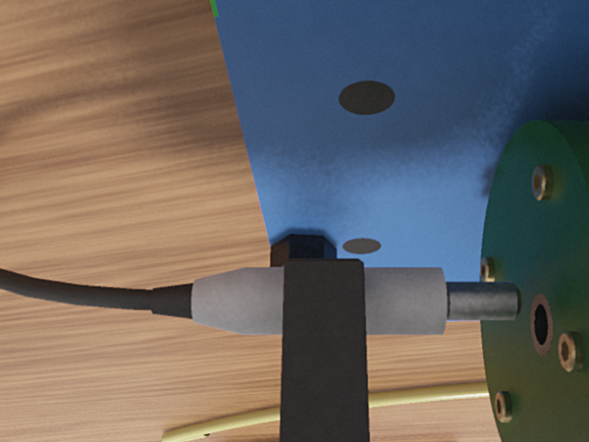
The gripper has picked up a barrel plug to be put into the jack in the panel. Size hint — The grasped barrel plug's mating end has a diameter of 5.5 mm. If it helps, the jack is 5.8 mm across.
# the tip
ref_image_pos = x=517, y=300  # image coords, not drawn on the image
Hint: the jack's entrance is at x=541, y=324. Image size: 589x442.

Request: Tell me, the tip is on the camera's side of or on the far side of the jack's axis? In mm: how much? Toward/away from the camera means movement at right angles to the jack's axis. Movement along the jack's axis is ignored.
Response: 1.1 mm to the far side

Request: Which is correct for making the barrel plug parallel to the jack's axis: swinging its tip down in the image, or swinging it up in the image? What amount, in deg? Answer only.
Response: 0.6° down

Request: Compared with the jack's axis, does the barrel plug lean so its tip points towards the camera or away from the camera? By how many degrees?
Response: 1.7° towards

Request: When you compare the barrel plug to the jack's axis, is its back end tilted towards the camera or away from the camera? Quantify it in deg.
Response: 1.7° away

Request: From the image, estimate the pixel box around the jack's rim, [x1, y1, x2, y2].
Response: [534, 303, 548, 345]

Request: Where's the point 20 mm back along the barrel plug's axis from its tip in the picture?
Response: x=378, y=300

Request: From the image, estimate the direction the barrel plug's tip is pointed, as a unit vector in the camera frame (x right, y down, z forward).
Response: [1.00, 0.00, 0.00]

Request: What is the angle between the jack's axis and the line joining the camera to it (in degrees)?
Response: 70.9

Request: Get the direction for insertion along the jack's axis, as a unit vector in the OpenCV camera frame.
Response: [1.00, 0.01, 0.03]

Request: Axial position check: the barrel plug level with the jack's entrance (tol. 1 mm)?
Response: No

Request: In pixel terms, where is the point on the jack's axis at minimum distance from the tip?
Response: x=520, y=324

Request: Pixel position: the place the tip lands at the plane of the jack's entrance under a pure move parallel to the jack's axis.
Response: x=537, y=301
